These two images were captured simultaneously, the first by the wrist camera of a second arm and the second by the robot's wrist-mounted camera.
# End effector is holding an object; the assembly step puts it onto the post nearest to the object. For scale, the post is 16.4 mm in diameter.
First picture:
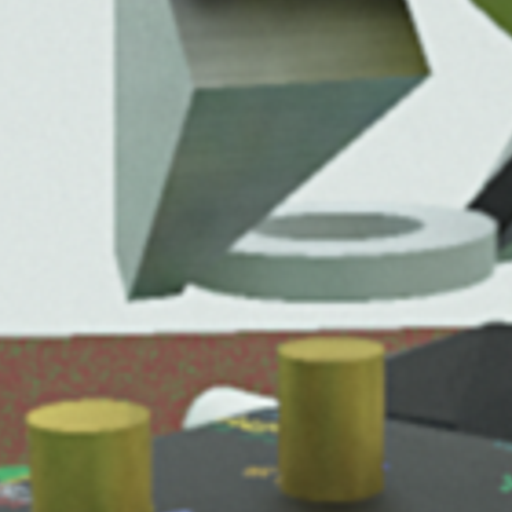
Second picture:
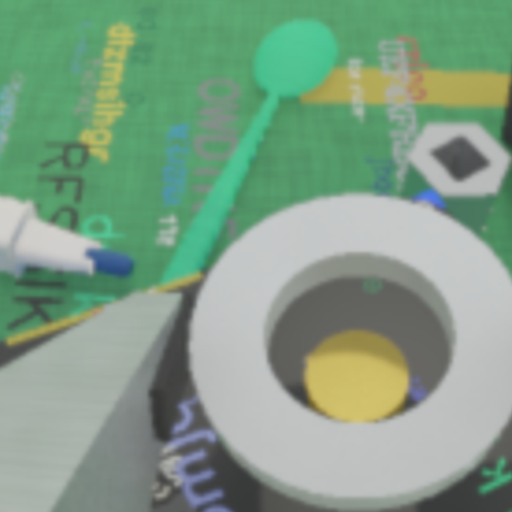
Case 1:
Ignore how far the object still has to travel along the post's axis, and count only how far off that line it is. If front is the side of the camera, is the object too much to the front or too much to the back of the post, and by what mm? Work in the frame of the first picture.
Too much to the front, 2 mm.
